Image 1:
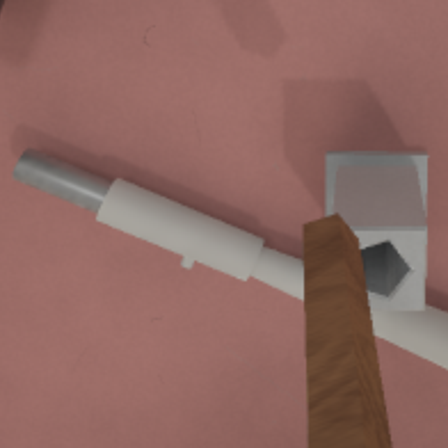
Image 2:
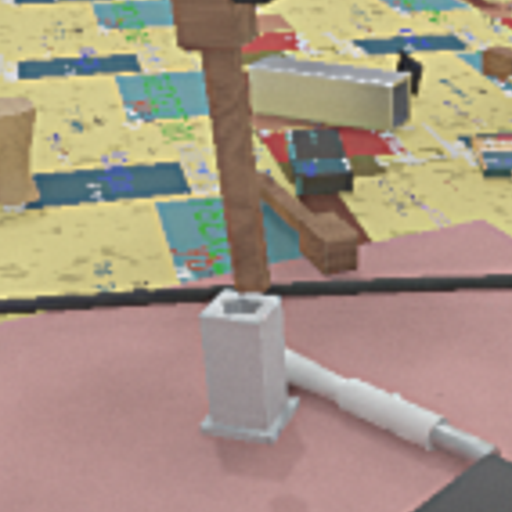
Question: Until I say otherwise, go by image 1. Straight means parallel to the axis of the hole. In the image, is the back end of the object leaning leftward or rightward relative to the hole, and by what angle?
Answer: Rightward, 5°

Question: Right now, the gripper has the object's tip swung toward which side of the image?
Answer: Left

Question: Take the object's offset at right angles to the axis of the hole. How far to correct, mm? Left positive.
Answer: -7.3 mm

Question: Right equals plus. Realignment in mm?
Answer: 7.3 mm

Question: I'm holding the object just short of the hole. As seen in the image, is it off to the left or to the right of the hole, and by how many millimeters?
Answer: To the left, 7.3 mm

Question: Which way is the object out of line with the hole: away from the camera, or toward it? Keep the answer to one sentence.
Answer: It is out of line toward the camera.

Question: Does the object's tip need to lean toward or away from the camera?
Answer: It needs to lean away from the camera.
